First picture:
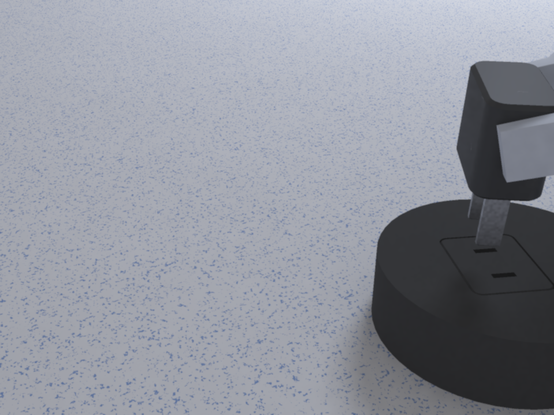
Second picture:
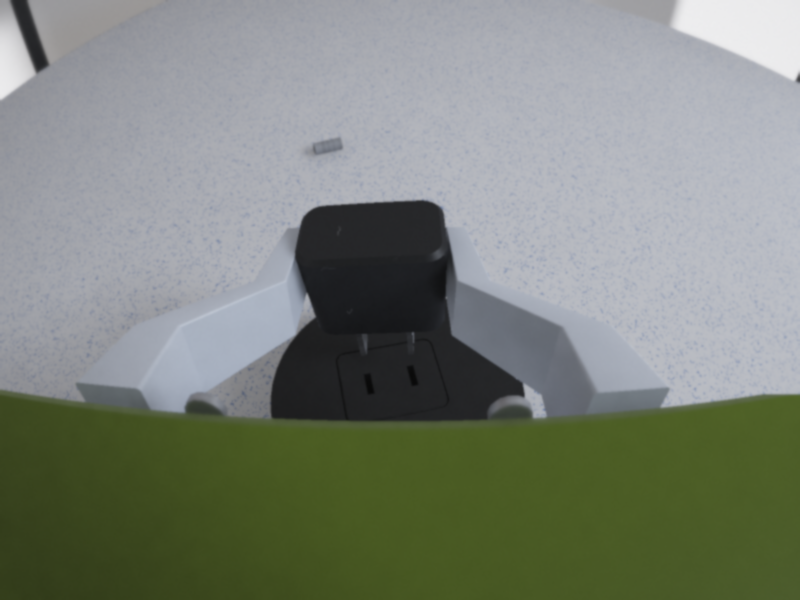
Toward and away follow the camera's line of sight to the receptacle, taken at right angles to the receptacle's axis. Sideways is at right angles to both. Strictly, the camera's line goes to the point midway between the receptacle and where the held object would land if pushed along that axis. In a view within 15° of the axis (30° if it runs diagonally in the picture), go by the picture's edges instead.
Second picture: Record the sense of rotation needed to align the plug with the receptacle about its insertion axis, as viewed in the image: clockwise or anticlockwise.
anticlockwise

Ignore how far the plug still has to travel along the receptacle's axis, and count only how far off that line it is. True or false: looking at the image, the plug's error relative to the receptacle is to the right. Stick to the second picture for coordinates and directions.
False

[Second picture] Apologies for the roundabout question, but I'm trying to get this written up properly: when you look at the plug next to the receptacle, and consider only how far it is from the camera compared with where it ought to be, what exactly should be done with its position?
Move it closer to the camera

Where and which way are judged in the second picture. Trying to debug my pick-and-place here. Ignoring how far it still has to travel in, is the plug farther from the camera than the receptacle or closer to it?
Farther

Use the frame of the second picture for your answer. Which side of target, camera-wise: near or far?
Far.

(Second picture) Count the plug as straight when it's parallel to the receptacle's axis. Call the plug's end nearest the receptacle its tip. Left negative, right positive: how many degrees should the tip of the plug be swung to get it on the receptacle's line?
-4°

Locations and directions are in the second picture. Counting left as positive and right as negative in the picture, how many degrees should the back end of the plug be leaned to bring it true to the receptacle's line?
-4°

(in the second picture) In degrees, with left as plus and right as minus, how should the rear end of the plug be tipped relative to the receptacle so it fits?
-4°
